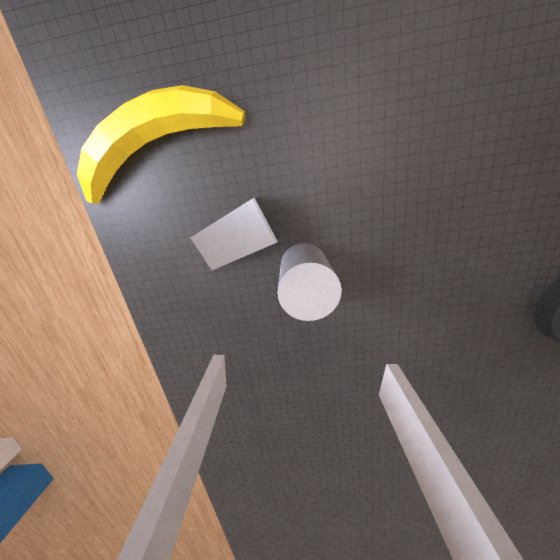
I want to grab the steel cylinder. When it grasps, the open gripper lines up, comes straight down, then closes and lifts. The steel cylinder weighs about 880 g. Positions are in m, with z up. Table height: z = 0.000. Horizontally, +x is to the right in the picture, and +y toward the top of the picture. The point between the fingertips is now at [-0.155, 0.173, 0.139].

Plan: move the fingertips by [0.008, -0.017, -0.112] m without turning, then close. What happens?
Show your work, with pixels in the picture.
Open fingertips: [266, 297] and [340, 300]
Their height above the table: 0.027 m
Way in: clear.
The fingers overlap it by 0.041 m from their tips.
They meet a corner or a slope.
That's too steep for friction to hold.
Answer: It slips out as the fingers close.

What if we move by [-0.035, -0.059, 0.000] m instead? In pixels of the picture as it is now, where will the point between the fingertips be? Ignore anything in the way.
[233, 458]

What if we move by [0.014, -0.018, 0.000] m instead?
[332, 405]

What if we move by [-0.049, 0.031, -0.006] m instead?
[189, 304]

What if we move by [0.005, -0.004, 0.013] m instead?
[316, 407]
